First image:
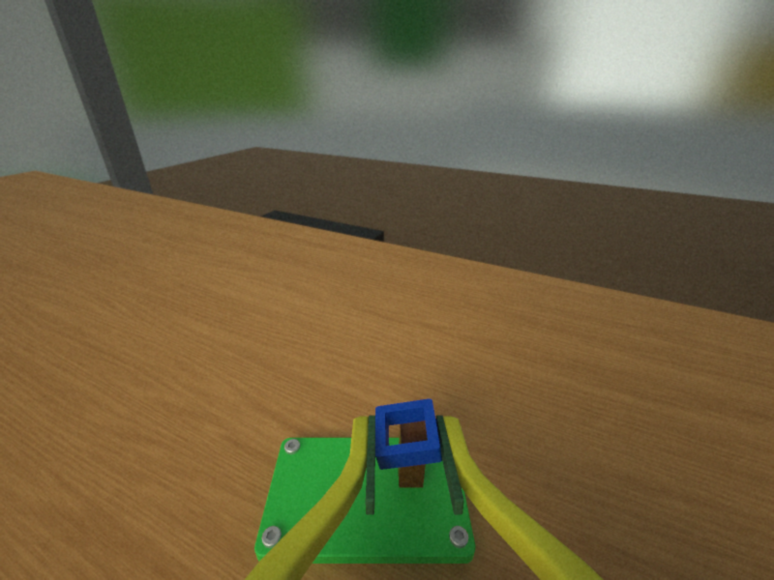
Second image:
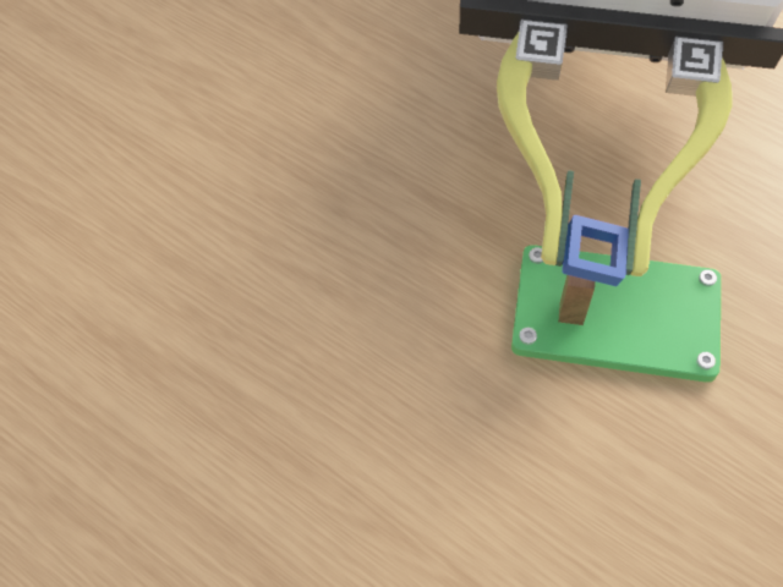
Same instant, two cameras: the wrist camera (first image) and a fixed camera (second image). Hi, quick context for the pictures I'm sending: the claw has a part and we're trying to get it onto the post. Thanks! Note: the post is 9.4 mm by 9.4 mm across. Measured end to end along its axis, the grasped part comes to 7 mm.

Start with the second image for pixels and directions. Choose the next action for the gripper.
Swing the part's top 12° left, pivoting on its lower end. Shift the part 6.7 mm to the near side. Then push it straight on.

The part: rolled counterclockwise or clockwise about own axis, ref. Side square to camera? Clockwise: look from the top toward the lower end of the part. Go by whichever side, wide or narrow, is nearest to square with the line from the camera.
Counterclockwise
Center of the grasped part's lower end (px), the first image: [408, 439]
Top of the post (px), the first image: [413, 430]
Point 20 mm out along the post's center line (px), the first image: [416, 391]
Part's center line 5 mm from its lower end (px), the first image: [406, 429]
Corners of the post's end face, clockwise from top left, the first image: [399, 420], [424, 420], [427, 442], [401, 442]
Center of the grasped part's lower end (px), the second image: [592, 255]
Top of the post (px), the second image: [582, 275]
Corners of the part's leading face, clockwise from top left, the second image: [566, 223], [621, 237], [617, 287], [561, 273]
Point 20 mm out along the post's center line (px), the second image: [590, 245]
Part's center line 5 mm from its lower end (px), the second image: [597, 248]
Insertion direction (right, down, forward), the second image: [0.02, 0.49, 0.87]
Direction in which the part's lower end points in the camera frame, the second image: [-0.18, 0.43, 0.89]
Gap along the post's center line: 3.9 mm
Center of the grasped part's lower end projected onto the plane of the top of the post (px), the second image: [590, 261]
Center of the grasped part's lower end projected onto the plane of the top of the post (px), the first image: [408, 446]

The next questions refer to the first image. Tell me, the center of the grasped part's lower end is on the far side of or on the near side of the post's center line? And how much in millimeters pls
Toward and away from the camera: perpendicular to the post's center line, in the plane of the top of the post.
Near side, 6.7 mm

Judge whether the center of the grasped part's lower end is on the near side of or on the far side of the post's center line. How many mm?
Near side, 6.7 mm
